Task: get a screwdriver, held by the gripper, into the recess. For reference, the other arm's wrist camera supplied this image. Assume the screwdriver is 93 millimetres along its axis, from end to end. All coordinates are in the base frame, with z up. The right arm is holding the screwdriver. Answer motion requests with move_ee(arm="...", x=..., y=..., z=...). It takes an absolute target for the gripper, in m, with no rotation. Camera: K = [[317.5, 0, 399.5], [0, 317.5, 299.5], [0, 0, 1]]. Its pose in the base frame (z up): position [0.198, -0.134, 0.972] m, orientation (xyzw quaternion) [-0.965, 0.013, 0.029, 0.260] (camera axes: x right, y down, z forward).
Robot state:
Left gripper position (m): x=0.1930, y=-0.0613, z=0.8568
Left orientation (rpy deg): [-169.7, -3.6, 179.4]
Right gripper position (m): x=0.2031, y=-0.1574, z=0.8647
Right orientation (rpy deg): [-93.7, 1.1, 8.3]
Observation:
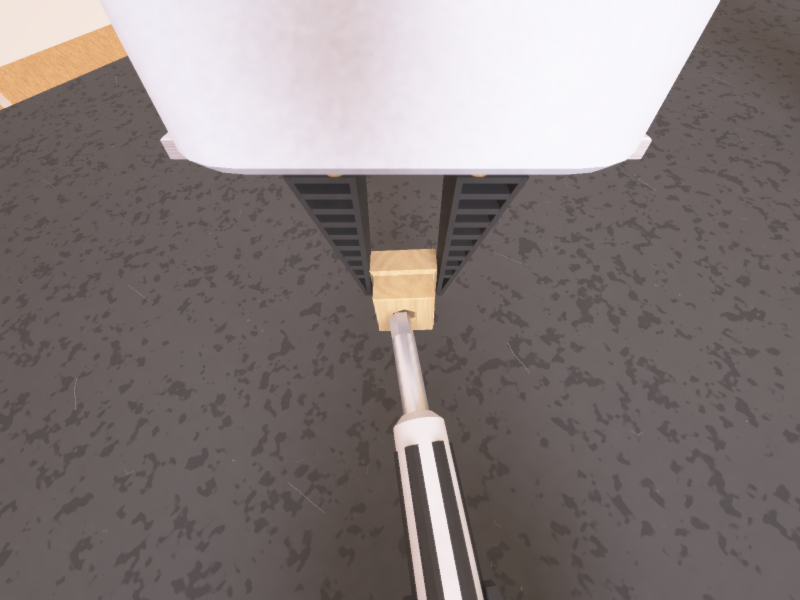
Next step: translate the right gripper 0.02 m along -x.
move_ee(arm="right", x=0.1831, y=-0.1574, z=0.8647)
